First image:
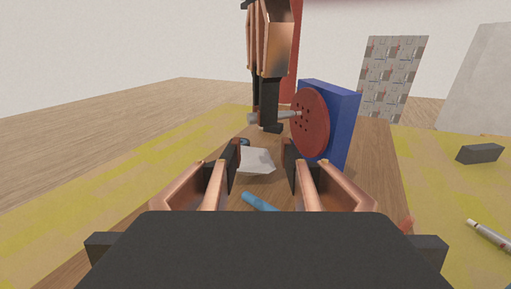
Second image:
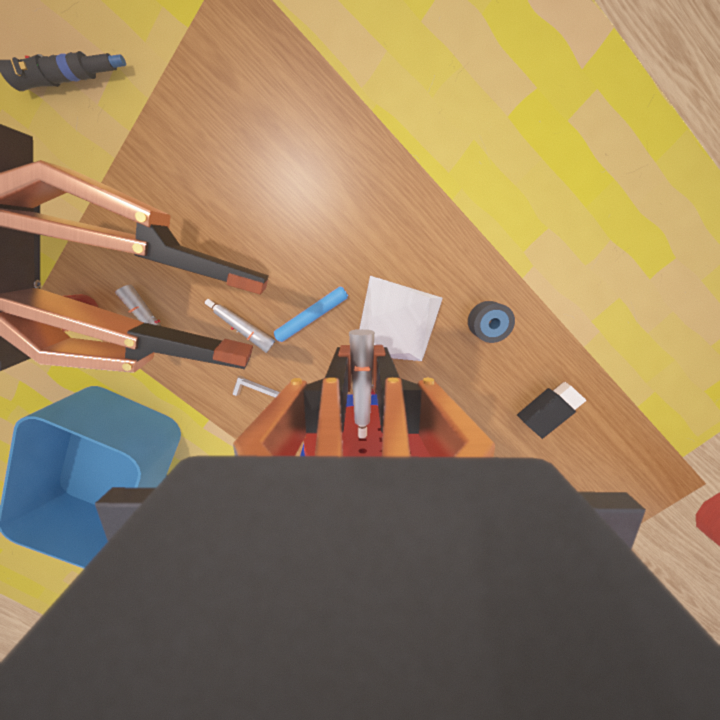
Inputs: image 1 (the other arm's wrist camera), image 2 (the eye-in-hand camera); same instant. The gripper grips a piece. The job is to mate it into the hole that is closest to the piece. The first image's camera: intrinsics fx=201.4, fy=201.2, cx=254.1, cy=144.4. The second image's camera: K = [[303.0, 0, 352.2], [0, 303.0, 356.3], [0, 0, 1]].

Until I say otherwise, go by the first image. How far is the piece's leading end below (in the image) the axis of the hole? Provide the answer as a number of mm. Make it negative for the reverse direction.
1
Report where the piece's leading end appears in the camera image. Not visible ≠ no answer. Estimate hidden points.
(300, 113)
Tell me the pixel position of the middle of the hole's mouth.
(308, 111)
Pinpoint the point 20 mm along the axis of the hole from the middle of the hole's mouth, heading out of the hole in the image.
(294, 112)
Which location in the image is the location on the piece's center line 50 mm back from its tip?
(264, 117)
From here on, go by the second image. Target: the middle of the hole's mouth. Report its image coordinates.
(362, 451)
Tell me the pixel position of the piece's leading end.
(362, 436)
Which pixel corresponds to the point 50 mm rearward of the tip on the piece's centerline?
(362, 365)
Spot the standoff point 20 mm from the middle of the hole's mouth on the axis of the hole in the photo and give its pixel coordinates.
(362, 424)
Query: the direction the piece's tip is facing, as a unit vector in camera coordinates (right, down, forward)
[0.01, 0.95, 0.31]
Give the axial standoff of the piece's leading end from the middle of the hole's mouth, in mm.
11 mm
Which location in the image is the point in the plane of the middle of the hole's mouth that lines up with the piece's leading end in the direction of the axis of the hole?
(362, 449)
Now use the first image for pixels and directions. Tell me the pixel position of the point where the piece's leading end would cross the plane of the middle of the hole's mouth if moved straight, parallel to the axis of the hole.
(308, 112)
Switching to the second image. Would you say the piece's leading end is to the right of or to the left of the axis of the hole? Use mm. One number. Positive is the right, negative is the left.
0
